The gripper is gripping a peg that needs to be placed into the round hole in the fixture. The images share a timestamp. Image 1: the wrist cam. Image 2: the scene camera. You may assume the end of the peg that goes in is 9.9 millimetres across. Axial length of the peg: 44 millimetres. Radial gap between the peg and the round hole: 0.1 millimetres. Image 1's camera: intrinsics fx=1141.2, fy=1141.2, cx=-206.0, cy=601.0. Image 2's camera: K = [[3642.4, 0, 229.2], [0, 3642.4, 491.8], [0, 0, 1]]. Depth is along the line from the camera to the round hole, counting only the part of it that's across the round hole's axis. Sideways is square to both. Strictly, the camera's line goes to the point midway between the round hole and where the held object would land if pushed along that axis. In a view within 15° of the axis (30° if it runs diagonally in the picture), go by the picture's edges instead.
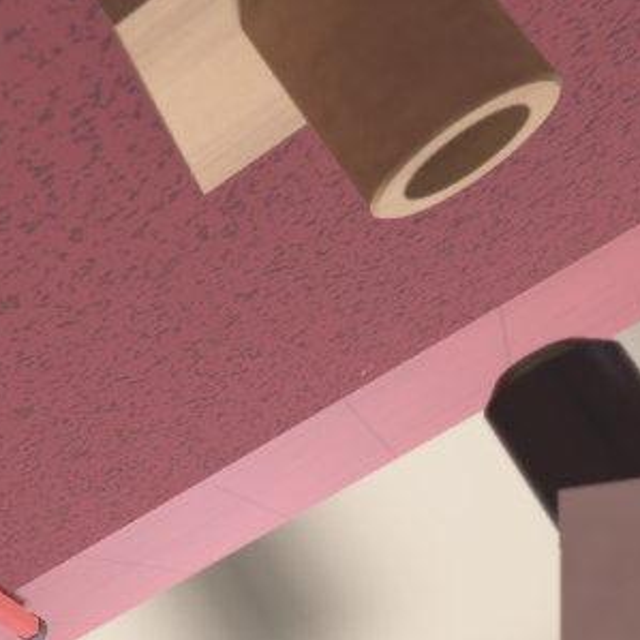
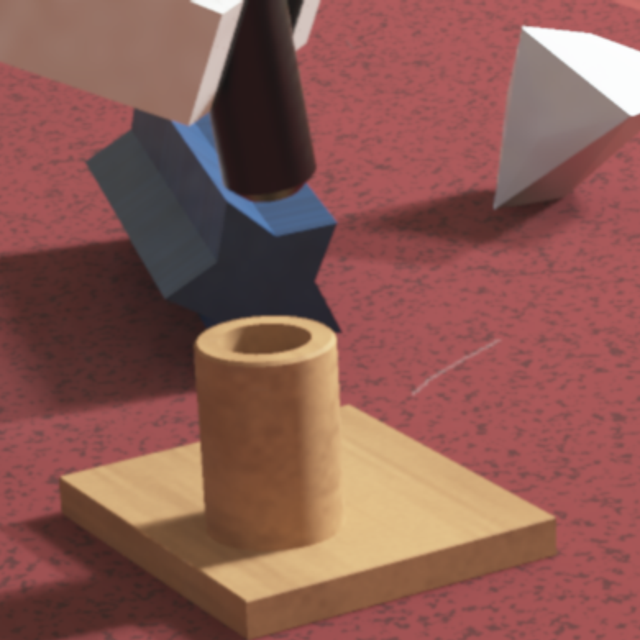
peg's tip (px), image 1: (538, 364)
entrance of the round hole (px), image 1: (465, 154)
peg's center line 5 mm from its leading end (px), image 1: (574, 417)
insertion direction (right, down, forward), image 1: [-0.40, -0.87, 0.29]
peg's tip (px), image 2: (272, 189)
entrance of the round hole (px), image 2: (264, 338)
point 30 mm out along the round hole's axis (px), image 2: (249, 65)
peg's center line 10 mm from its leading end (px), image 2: (255, 101)
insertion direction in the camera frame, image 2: [0.06, 0.93, 0.37]
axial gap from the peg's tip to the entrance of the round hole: 17.8 mm
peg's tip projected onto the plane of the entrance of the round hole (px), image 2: (281, 351)
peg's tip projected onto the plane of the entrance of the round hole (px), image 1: (409, 187)

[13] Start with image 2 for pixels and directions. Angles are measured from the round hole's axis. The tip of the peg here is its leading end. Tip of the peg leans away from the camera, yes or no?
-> Yes

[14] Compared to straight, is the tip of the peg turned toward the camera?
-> No

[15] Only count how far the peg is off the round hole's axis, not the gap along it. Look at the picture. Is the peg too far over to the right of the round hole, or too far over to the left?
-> right

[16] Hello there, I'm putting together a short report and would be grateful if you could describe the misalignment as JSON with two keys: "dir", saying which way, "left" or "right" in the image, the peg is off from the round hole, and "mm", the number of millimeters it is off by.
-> {"dir": "right", "mm": 1.7}

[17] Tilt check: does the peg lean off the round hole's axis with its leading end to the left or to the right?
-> right

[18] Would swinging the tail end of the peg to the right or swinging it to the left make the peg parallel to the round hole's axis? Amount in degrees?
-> 7° right

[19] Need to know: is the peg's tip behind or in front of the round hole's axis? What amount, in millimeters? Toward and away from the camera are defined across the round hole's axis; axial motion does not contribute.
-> 4.2 mm in front

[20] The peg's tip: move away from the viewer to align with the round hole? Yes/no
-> yes

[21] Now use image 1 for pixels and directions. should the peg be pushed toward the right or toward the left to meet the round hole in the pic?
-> toward the right

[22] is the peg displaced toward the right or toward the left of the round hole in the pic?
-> toward the left
